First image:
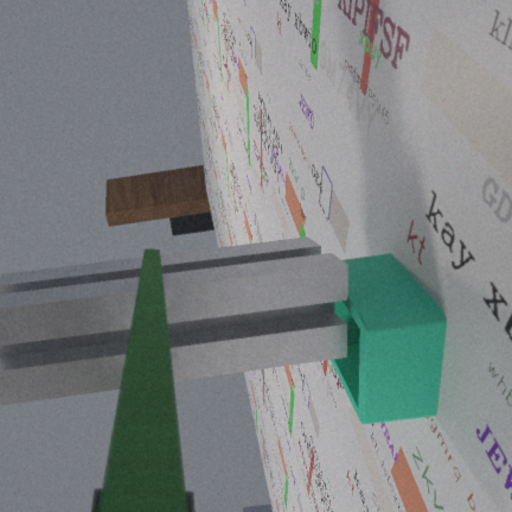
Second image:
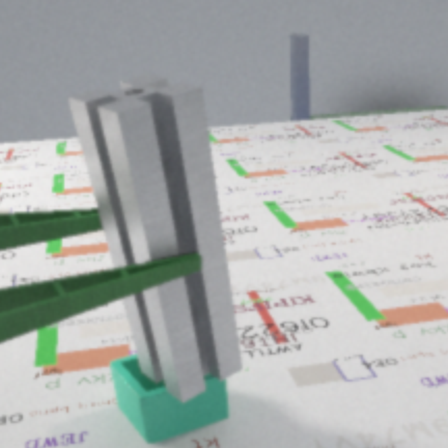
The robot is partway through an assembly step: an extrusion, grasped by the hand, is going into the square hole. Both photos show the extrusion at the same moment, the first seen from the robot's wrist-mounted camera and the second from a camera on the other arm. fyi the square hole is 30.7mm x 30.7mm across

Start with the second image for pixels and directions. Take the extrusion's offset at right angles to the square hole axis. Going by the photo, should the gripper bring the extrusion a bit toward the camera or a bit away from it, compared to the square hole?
A bit away from the camera, 12.4 mm.
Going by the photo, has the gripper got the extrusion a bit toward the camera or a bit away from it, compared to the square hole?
A bit toward the camera, 12.4 mm.
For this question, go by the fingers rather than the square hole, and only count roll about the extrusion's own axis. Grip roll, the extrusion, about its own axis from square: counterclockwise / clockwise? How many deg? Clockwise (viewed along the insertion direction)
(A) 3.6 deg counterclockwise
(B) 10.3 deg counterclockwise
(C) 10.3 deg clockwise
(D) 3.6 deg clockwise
B
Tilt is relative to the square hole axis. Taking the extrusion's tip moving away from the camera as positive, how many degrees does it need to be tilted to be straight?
-6.4°
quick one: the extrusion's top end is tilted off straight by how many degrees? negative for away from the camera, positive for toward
+6.4°
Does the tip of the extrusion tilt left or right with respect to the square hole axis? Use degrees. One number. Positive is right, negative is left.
4.2
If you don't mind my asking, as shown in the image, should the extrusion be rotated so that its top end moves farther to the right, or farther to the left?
Its top end should move 4.2° farther to the right.
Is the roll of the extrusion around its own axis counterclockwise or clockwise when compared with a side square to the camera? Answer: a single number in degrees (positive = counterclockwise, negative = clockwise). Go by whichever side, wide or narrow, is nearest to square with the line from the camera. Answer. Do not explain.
28.6
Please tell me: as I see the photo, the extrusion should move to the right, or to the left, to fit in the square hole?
To the left
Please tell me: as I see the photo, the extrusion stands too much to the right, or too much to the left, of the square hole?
Too much to the right
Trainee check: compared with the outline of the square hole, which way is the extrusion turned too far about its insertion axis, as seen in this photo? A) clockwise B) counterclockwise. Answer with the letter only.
B
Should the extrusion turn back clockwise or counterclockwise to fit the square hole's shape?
clockwise
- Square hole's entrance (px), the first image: [342, 339]
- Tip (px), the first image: [326, 293]
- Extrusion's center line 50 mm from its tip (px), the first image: [174, 313]
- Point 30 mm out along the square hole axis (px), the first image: [250, 351]
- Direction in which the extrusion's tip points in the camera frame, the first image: [0.99, -0.12, 0.07]
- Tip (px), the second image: [191, 370]
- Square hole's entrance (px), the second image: [166, 366]
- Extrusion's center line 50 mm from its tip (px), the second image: [168, 257]
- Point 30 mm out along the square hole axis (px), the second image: [157, 300]
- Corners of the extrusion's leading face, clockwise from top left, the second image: [141, 371], [200, 341], [242, 369], [182, 402]
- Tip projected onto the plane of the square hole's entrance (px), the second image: [192, 377]
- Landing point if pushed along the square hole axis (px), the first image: [336, 291]
